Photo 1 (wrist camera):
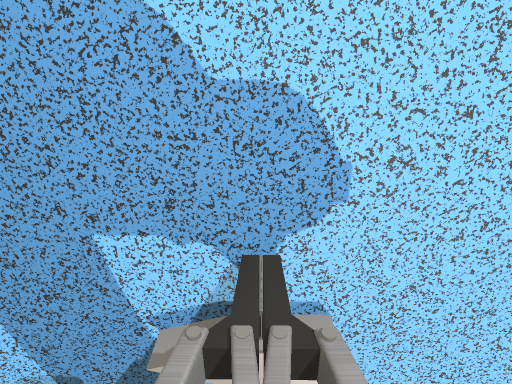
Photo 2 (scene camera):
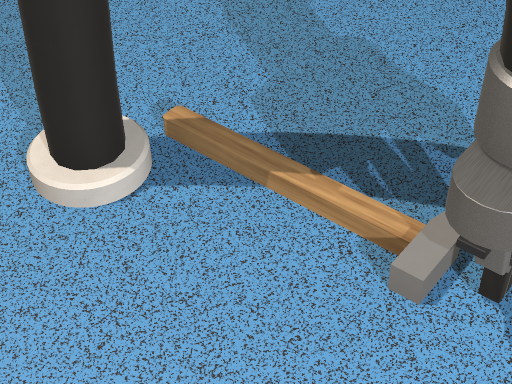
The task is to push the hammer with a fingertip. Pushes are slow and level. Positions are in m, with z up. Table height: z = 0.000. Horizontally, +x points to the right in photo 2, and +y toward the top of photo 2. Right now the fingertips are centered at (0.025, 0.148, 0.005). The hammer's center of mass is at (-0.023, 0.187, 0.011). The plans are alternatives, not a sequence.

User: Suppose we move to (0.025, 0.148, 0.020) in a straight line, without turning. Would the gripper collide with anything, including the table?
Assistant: No.

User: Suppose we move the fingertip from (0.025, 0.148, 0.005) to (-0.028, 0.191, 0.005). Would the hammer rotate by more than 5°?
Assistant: No

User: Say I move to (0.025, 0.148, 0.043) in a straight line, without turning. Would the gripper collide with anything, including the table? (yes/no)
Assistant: no

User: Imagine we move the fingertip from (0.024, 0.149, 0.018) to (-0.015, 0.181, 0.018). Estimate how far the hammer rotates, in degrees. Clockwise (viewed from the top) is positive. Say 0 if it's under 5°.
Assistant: 0

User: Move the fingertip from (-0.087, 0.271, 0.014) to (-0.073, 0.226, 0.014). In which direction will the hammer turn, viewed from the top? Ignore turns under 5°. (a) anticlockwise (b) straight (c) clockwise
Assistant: a

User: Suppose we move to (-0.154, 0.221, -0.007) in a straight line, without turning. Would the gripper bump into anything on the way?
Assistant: Yes.
